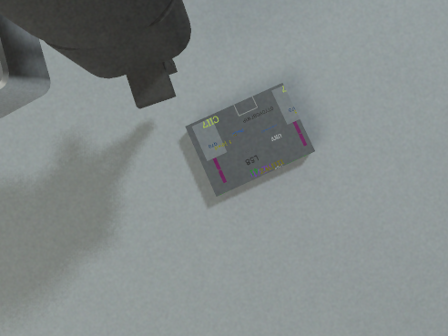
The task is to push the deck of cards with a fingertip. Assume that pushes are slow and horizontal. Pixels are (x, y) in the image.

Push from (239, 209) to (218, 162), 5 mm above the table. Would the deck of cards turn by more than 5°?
Yes

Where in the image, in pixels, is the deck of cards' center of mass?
(249, 140)

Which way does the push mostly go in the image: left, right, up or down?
up
